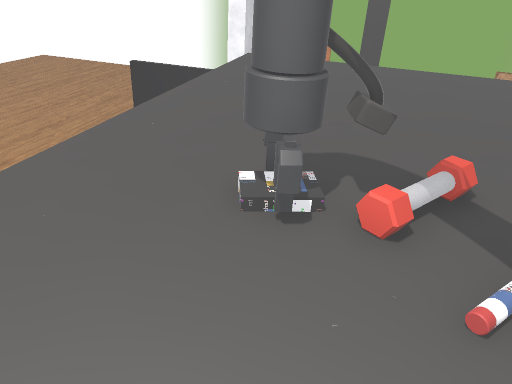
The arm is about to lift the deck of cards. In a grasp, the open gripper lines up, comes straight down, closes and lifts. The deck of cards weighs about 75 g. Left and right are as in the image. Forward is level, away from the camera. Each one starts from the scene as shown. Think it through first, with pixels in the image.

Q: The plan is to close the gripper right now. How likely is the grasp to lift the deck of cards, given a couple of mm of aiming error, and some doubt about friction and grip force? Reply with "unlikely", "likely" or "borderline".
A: Open fingertips: (272, 170) and (282, 207)
Their height above the table: 11 mm
Way in: clear.
The fingers overlap it by 6 mm from their tips.
Width at the pads: 61 mm
Once gripped, the pads press on it head-on.
Weight: about 75 g
Center of mass: (278, 190), 2 mm horizontally from the middle of where it's gripped
The pads can hold that.
Answer: likely

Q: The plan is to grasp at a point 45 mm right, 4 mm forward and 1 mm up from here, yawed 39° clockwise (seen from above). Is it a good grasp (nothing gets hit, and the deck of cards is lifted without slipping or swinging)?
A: Open fingertips: (298, 201) and (334, 173)
Their height above the table: 12 mm
Way in: a finger hits the deck of cards at (299, 197).
Answer: No

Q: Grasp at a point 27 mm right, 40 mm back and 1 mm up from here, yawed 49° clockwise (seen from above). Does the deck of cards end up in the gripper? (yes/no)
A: Open fingertips: (276, 220) and (330, 192)
Their height above the table: 12 mm
Way in: clear.
The fingers overlap it by 5 mm from their tips.
They meet a corner or a slope.
That's too steep for friction to hold.
Answer: no

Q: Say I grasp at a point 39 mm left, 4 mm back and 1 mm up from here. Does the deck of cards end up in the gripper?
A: Open fingertips: (240, 169) and (243, 207)
Their height above the table: 12 mm
Way in: clear.
The fingers overlap it by 6 mm from their tips.
Width at the pads: 61 mm
Once gripped, the pads press on it head-on.
Weight: about 75 g
Center of mass: (278, 190), 40 mm horizontally from the middle of where it's gripped
The pads can hold that.
Answer: Yes

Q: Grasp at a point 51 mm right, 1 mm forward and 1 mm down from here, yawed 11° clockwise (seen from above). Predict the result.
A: Open fingertips: (323, 209) and (321, 173)
Their height above the table: 10 mm
Way in: clear.
The fingers overlap it by 7 mm from their tips.
They meet a corner or a slope.
That's too steep for friction to hold.
Answer: It slips out as the fingers close.
